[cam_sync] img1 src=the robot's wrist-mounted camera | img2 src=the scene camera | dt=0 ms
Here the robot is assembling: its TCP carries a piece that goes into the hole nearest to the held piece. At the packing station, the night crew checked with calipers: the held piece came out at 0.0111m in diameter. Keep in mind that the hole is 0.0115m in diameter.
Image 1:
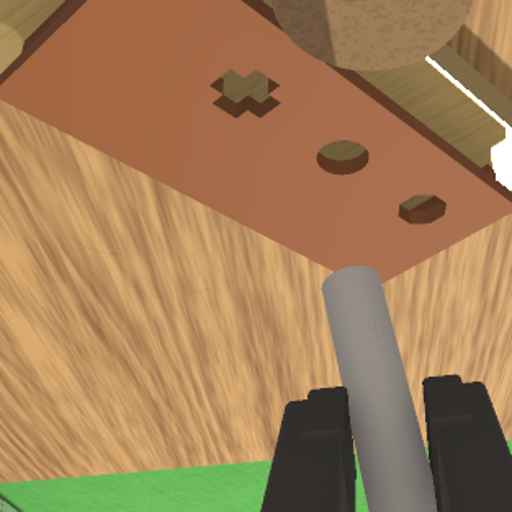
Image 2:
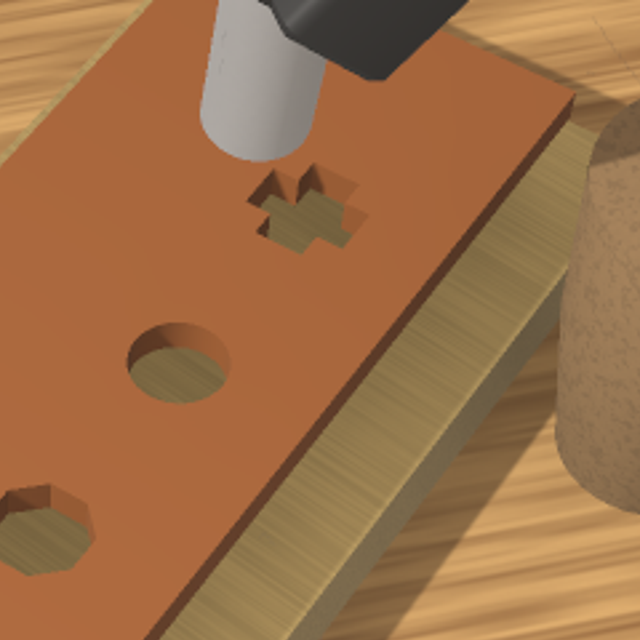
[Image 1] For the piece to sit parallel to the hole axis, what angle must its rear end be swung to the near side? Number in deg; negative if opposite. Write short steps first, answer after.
If it were straight, the piece would be seen about 57° from end-on
It's seen about 57° from end-on
Its rear end leans 57 - 57 = 0°
=> 0
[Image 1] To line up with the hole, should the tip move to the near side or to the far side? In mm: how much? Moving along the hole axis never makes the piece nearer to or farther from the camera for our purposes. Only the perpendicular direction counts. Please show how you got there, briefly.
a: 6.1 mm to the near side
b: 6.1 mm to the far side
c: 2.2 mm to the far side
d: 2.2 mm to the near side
Image 1: tip at (350, 283), hole at (343, 158)
Image 2: tip at (256, 114), hole at (178, 362)
Let g be the gap along the axis, d the offset away from image 1's camera, and s the offset to the right in image 1
s ≈ -0.1 mm
In image 1 it looks 23.5 mm out along the axis: 0.75 g + 0.66 d = 23.5
In image 2 it looks 5.7 mm across the axis (right is positive): -0.94 d + 0.33 s = 5.7
Solving: g = 36.7 mm, d = -6.1 mm
=> b
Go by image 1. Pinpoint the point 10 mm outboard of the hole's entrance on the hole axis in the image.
(345, 193)
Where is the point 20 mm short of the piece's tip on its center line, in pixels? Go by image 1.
(373, 377)
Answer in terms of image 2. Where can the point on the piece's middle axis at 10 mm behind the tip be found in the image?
(269, 50)
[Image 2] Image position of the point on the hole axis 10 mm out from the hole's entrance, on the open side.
(183, 303)
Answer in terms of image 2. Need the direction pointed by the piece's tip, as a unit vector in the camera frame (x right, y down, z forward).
[-0.02, 0.40, 0.92]
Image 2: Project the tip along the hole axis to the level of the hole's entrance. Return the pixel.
(231, 351)
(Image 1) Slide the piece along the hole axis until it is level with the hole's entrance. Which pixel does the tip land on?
(341, 139)
